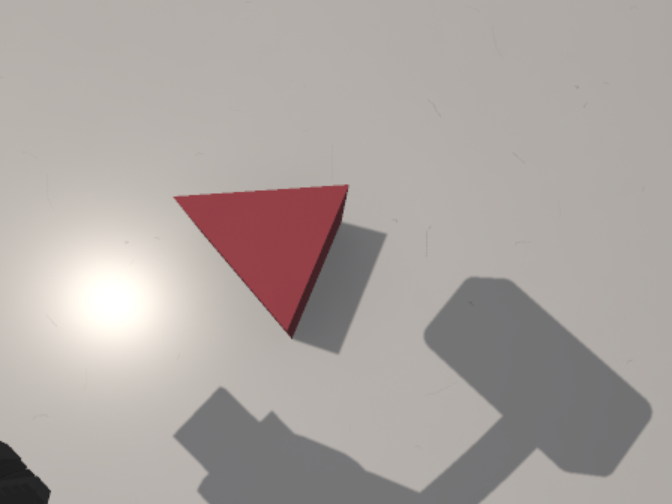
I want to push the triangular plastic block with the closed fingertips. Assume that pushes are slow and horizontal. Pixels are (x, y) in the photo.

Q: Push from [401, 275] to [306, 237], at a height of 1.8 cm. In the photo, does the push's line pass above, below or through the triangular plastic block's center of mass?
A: Above it

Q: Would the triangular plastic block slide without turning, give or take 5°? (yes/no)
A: no
